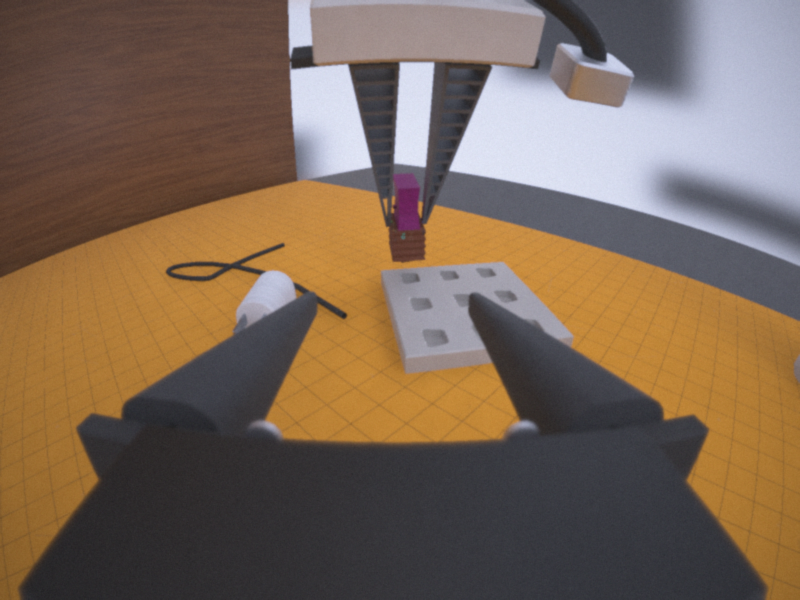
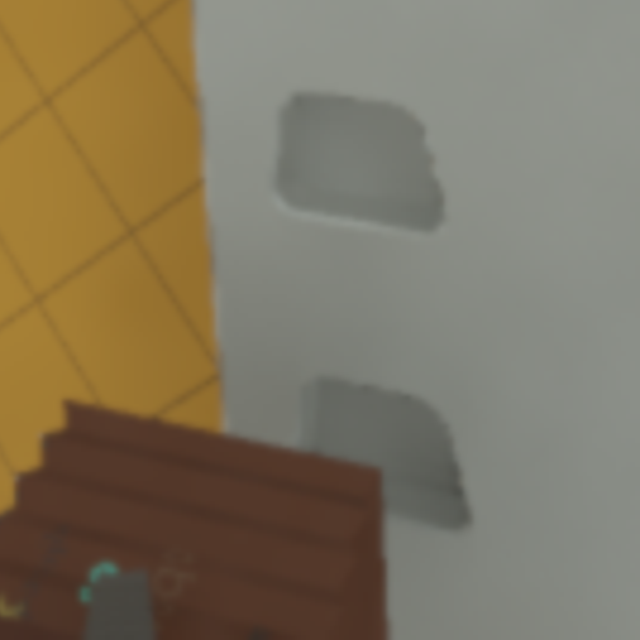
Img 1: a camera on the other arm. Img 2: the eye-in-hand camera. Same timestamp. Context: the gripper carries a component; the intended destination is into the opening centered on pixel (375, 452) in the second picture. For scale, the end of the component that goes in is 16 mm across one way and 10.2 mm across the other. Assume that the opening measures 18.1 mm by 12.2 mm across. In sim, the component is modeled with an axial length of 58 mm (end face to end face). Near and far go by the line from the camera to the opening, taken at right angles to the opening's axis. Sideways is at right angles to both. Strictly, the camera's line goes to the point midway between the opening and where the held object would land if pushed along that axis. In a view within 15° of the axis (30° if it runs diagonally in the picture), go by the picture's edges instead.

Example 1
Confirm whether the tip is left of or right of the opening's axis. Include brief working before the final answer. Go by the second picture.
Tip at [237, 512], opening at [375, 452]
Gap along the axis ≈ 11.7 mm
Pushed straight in, it lands at [282, 436]
Its miss has a component of 92.0 px left
Scale that way ≈ 10.94 px/mm
Offset = 92.0 / 10.94 = 8.4 mm
Answer: Left
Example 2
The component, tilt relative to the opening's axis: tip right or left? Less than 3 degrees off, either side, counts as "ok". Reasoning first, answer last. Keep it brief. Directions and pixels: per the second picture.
Tip at [237, 512]
10 mm back along its center line: [205, 592]
If it were straight, that would be at [193, 586]
The difference has a component of 14.2 px right
At about 12.48 px/mm, that's 14.2 / 12.48 = 1.1 mm
Its back end leans asin(1.1 / 10) = 6° that way, so its tip points left
Answer: Left
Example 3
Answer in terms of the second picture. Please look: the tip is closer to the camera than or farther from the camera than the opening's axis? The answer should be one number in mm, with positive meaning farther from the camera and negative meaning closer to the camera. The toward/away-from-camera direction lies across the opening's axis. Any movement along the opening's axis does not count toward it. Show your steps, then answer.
The second picture: tip at [237, 512], opening at [375, 452]
The first picture: tip at [406, 257], opening at [410, 277]
Let g be the gap along the axis, d the offset away from the second picture's camera, and s the offset to the right in the second picture
s ≈ -8.4 mm
In the second picture it looks 11.6 mm out along the axis: 0.63 g + 0.78 d + 0.03 s = 11.6
In the first picture it looks 14.8 mm out along the axis: 0.91 g + 0.15 d - 0.4 s = 14.8
Solving: g = 11.6 mm, d = 5.8 mm
Answer: +5.8
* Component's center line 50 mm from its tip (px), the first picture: [405, 192]
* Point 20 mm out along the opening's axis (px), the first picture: [410, 251]
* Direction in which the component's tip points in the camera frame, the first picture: [0.02, 0.82, 0.58]
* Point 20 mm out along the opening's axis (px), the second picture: [305, 596]
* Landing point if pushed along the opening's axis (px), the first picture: [406, 272]
